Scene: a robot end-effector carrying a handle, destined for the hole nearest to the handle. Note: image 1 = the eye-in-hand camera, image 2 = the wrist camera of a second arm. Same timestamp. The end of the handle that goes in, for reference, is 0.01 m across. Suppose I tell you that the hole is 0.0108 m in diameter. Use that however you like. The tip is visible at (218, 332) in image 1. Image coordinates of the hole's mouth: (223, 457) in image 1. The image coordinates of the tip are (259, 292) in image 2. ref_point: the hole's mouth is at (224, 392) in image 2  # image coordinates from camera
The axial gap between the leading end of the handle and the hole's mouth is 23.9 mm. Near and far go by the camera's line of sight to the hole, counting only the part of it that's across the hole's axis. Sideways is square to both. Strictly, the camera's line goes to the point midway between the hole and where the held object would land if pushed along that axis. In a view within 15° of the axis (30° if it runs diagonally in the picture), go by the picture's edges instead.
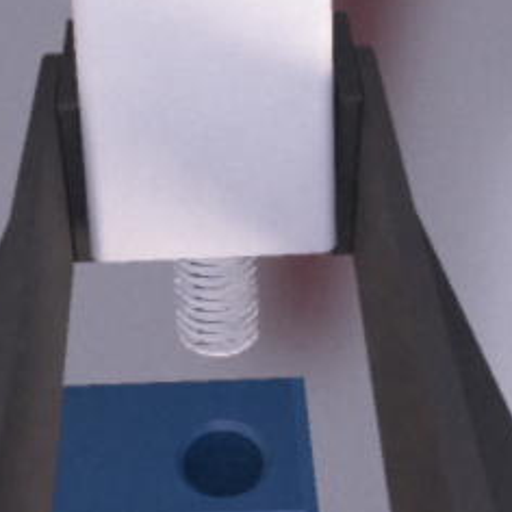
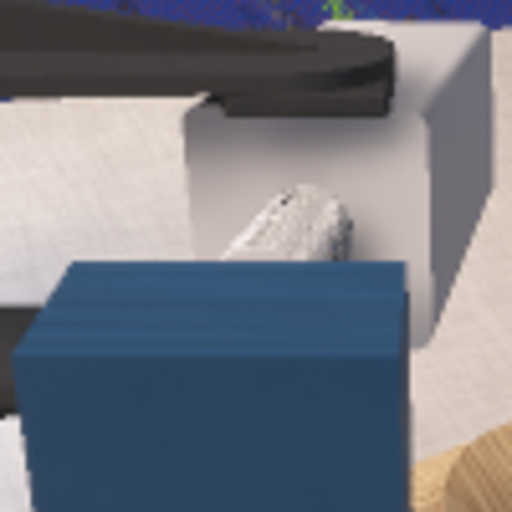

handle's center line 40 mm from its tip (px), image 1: (204, 29)
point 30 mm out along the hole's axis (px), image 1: (219, 297)
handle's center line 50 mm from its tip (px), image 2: (369, 157)
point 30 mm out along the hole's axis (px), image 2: (264, 269)
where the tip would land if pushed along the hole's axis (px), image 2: (227, 394)
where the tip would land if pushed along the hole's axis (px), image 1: (221, 456)
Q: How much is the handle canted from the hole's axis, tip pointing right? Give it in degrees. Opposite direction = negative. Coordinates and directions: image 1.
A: 1
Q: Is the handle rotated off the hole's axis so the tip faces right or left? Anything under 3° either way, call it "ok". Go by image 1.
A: ok
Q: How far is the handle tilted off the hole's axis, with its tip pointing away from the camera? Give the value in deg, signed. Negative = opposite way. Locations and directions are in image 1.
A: -9
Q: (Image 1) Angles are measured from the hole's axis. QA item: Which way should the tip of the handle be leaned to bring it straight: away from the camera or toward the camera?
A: The tip should be leaned 9° away from the camera.
